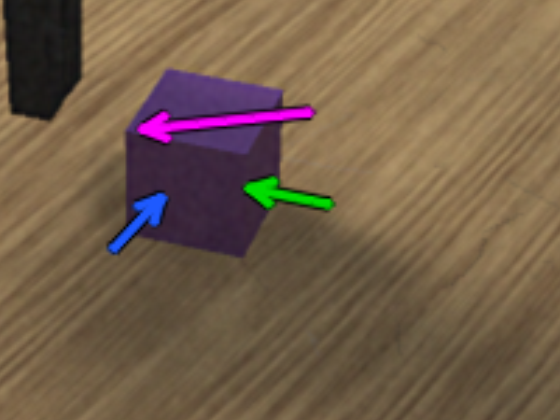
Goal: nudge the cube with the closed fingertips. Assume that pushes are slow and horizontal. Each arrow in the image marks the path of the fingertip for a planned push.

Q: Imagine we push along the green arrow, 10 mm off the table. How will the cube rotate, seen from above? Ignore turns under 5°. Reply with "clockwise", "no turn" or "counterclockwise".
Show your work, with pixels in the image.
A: The push goes from (328, 204) to (249, 188).
In the image, it goes mostly left.
The center of mass is at (204, 162). Projected to the push's height, it's at (204, 179).
The push's line passes through the center of mass.
Pushing left, through the center of mass, slides it with almost no turn.
Answer: no turn
